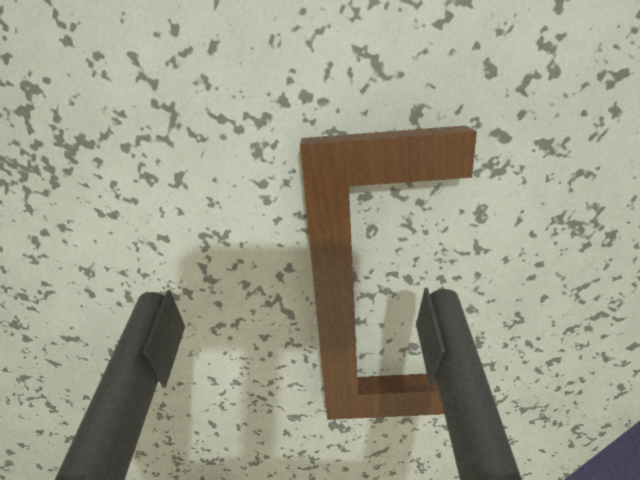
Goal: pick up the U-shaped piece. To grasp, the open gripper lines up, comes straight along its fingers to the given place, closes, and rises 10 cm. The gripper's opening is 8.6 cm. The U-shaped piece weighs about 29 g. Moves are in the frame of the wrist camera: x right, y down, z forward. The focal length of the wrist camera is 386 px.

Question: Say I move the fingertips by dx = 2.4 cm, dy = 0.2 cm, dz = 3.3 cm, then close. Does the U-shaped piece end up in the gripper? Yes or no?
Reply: Yes
